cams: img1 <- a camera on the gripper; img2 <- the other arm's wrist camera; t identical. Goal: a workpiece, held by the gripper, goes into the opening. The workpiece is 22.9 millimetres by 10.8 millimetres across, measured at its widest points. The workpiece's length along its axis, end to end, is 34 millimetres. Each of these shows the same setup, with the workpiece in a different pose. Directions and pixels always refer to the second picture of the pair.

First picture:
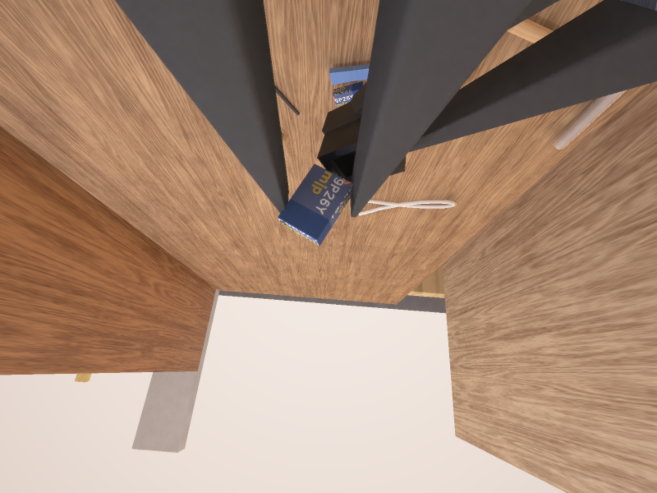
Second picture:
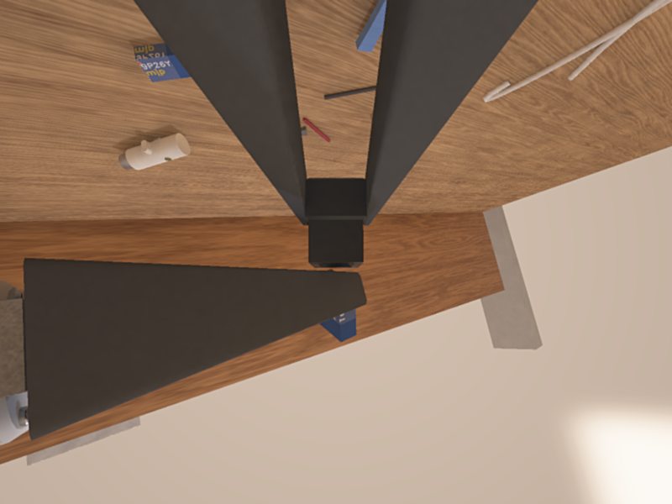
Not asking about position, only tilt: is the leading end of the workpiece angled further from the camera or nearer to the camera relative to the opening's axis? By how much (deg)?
nearer, 27 degrees
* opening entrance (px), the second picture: (336, 265)

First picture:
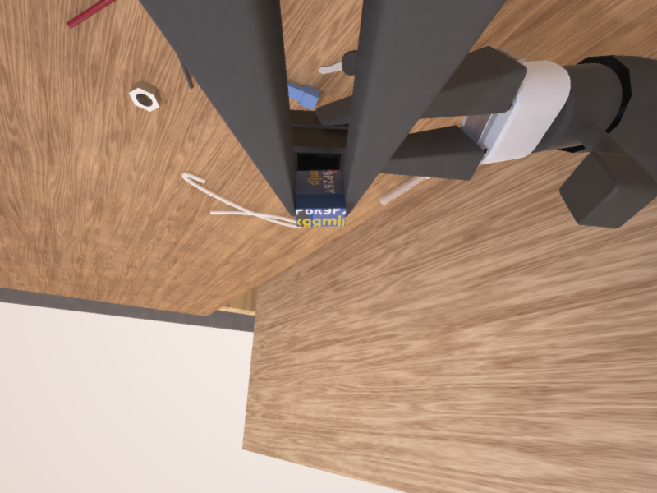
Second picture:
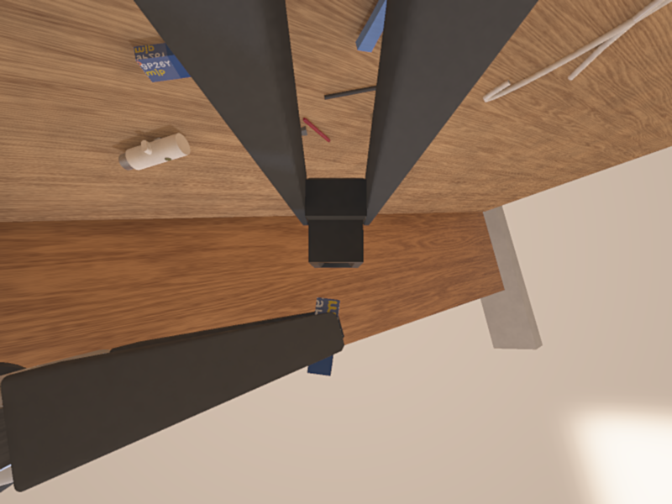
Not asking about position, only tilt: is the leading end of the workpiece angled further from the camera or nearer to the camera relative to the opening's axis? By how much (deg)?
further, 2 degrees
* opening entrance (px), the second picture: (336, 265)
